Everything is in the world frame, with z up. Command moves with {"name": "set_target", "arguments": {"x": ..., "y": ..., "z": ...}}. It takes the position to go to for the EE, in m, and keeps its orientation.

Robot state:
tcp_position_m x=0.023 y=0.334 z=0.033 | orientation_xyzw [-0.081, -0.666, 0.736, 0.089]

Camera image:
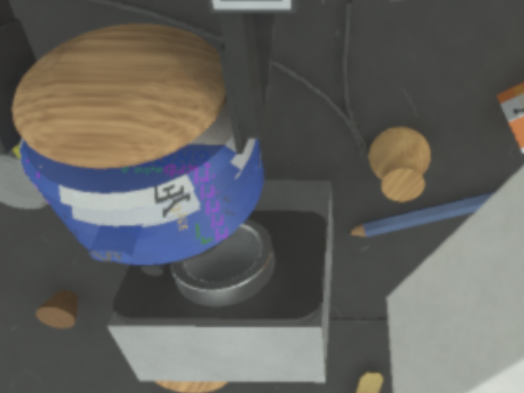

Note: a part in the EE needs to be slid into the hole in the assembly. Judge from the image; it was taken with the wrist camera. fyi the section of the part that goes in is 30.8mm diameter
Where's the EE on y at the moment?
0.334 m
